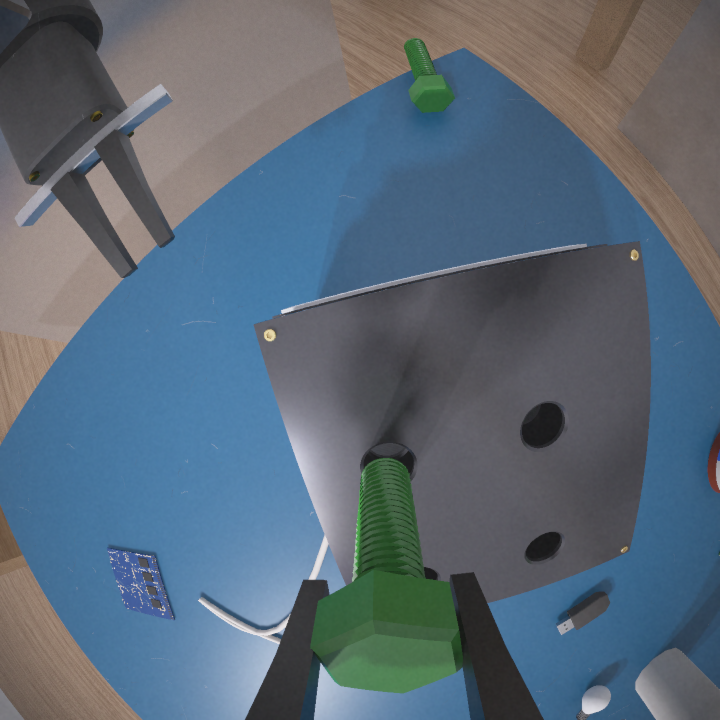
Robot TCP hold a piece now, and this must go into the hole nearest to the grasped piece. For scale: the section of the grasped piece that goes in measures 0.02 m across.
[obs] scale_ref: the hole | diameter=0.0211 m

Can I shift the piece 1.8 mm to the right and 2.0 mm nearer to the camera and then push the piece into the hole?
Yes. It's already straight, so go ahead.

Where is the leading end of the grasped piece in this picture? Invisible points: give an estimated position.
(385, 478)

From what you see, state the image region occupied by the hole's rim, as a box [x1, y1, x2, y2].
[363, 444, 414, 488]

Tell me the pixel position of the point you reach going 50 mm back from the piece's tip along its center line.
(388, 568)

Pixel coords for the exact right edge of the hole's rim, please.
(414, 465)

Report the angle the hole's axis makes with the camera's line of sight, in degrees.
30°

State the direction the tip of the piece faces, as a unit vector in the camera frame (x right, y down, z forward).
[0.04, -0.23, 0.97]

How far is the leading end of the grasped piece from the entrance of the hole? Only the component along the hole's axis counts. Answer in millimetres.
5.0 mm

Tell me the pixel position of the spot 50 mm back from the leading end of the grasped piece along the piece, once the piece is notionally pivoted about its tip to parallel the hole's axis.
(388, 567)

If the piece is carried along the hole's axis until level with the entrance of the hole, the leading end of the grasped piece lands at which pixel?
(384, 471)
